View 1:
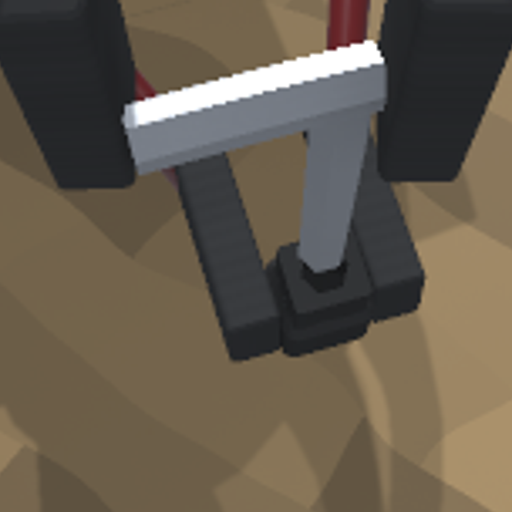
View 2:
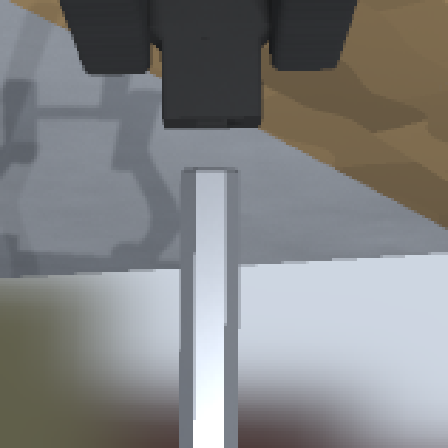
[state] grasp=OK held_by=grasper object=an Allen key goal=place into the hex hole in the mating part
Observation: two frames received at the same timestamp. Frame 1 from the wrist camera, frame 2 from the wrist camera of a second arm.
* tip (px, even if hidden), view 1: (321, 250)
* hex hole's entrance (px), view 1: (324, 270)
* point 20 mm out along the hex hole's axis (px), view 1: (334, 228)
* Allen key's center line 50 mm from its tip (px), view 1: (340, 128)
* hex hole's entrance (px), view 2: (212, 123)
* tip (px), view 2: (210, 169)
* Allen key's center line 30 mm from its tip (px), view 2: (208, 421)
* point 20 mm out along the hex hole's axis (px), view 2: (216, 290)
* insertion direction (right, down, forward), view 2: [-0.02, -1.00, 0.03]
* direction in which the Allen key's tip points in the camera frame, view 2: [0.01, -1.00, 0.00]
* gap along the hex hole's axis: 5.6 mm
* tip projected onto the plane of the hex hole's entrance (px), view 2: (209, 121)
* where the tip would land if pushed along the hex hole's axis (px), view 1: (319, 261)
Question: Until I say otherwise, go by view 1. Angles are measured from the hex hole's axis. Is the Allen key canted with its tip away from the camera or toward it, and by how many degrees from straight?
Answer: Tip away from the camera, 2°
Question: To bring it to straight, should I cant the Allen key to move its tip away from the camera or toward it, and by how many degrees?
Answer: Tip toward the camera, 2°
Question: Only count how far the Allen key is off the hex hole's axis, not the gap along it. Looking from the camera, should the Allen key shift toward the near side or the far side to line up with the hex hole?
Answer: Near side
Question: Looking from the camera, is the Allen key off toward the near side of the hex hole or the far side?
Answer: Far side
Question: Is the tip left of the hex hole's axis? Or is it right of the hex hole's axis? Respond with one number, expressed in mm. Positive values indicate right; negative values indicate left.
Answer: -1.0
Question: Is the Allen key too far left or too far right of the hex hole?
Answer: left
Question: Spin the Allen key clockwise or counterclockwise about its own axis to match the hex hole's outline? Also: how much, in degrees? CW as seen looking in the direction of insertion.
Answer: counterclockwise, 1°
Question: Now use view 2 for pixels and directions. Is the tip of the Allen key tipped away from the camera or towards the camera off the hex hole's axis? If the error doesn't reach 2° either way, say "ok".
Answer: ok
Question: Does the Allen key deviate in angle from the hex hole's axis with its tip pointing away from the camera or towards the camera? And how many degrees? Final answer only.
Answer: towards, 1°
